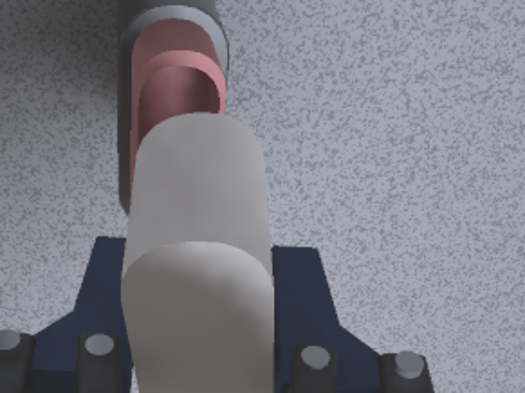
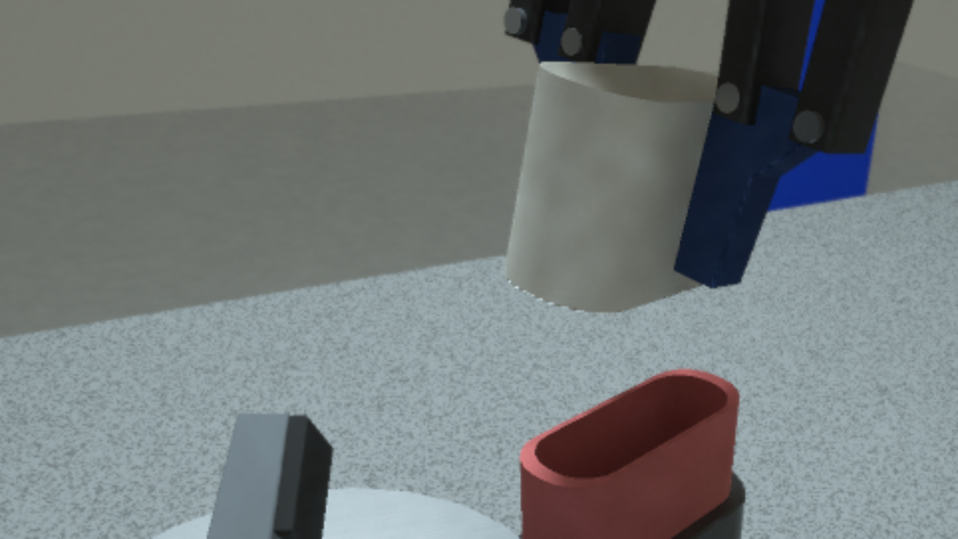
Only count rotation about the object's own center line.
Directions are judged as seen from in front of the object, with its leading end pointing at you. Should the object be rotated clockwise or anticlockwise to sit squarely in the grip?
anticlockwise
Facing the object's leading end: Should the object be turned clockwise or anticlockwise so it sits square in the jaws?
anticlockwise
